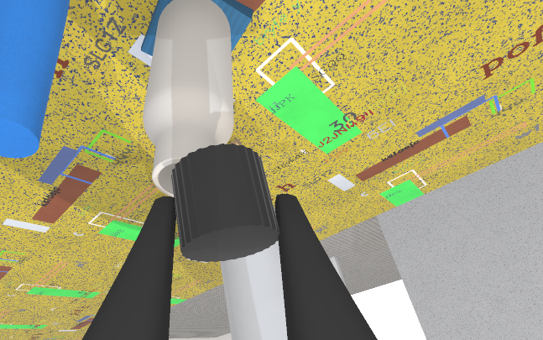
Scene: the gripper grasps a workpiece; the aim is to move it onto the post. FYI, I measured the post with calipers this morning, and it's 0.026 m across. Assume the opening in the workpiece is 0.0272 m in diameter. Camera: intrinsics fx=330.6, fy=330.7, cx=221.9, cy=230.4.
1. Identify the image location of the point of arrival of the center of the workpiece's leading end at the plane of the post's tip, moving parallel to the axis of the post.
(217, 151)

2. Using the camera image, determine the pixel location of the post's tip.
(185, 180)

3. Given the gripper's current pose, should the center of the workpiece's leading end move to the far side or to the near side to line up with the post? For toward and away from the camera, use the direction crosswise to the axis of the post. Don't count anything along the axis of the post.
far side

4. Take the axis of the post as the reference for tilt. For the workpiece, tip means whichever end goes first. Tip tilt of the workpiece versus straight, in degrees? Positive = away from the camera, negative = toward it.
-8.1°

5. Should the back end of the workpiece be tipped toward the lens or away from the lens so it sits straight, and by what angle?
Toward the lens, 8.1°

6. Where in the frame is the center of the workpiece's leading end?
(217, 172)

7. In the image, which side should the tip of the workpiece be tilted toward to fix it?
Right

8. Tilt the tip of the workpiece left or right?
Right

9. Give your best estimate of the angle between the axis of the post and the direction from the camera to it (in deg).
51.1

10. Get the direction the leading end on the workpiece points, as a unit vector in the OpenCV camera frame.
[-0.17, -0.92, 0.36]

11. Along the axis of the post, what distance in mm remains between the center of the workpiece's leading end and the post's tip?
9 mm

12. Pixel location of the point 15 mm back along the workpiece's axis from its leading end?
(224, 212)

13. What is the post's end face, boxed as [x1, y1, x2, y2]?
[153, 159, 216, 199]
